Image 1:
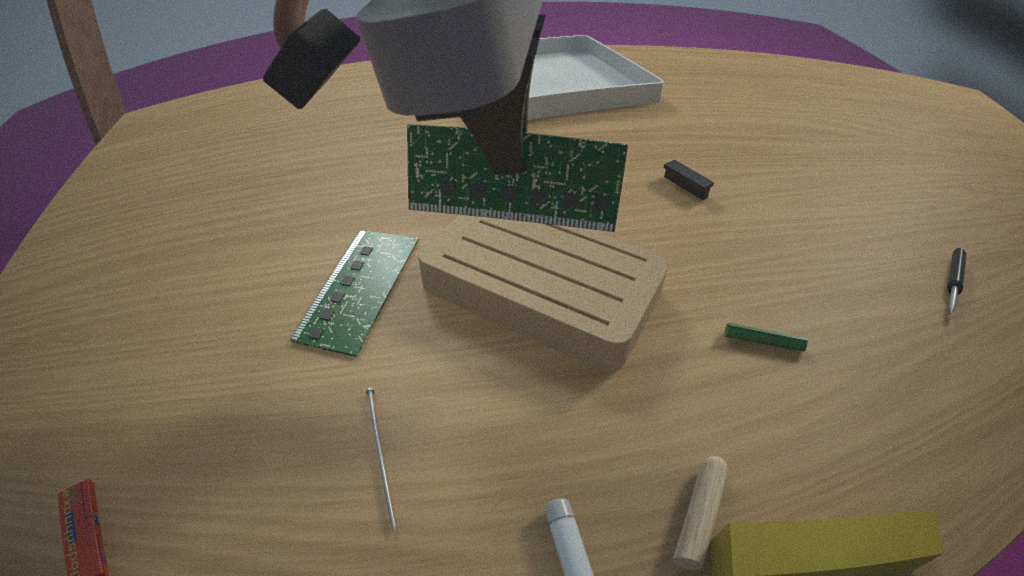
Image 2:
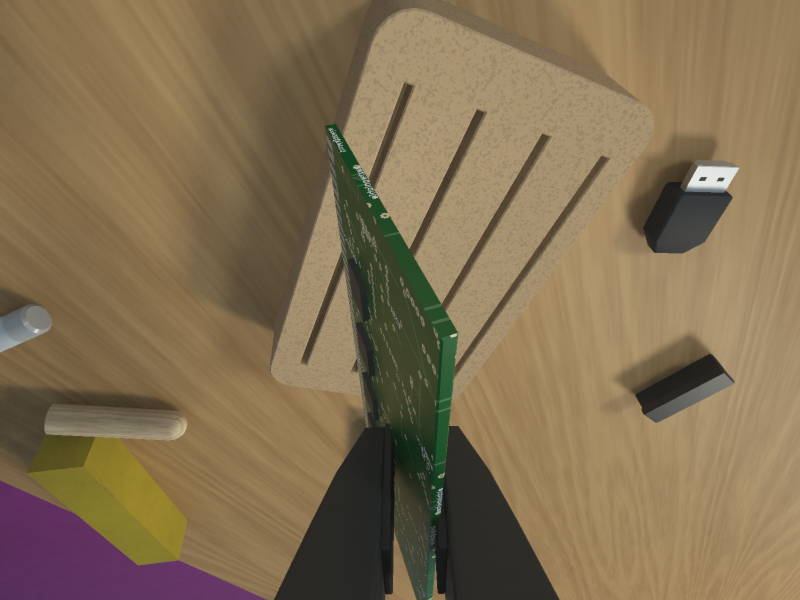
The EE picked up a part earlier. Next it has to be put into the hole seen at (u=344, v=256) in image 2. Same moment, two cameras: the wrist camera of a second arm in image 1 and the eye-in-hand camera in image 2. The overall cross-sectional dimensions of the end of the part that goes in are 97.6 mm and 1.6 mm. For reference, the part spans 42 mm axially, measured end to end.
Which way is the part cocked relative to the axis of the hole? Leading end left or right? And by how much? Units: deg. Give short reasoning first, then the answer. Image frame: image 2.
Leading end at (358, 347)
30 mm back along its center line: (407, 476)
If it were straight, that would be at (366, 483)
The difference has a component of 41.4 px right
At about 5.97 px/mm, that's 41.4 / 5.97 = 6.9 mm
Its rear end leans asin(6.9 / 30) = 13° that way, so its leading end points left
So: 13° left
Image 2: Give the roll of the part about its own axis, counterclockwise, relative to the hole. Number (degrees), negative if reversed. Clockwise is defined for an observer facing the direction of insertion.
23
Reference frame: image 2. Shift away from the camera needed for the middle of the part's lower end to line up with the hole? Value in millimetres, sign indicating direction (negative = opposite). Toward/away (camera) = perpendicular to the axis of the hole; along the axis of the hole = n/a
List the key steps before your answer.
Image 2: leading end at (358, 347), hole at (344, 256)
Image 1: leading end at (509, 219), hole at (520, 287)
Let g be the gap along the axis, d the offset away from image 2's camera, and s the offset to the right in image 2
s ≈ 2.6 mm
In image 2 it looks 19.4 mm out along the axis: 0.61 g + 0.79 d - 0.01 s = 19.4
In image 1 it looks 31.3 mm out along the axis: 0.72 g - 0.12 d + 0.69 s = 31.3
Solving: g = 39.9 mm, d = -6.2 mm
So: 6.2
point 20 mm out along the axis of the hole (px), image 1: (521, 257)
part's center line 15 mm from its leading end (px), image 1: (511, 189)
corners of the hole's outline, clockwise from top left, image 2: (400, 92), (409, 95), (307, 361), (301, 360)
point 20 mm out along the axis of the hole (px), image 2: (345, 304)
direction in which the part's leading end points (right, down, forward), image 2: [-0.33, -0.66, 0.68]
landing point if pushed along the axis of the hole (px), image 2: (352, 237)
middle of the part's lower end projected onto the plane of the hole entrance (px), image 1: (509, 281)
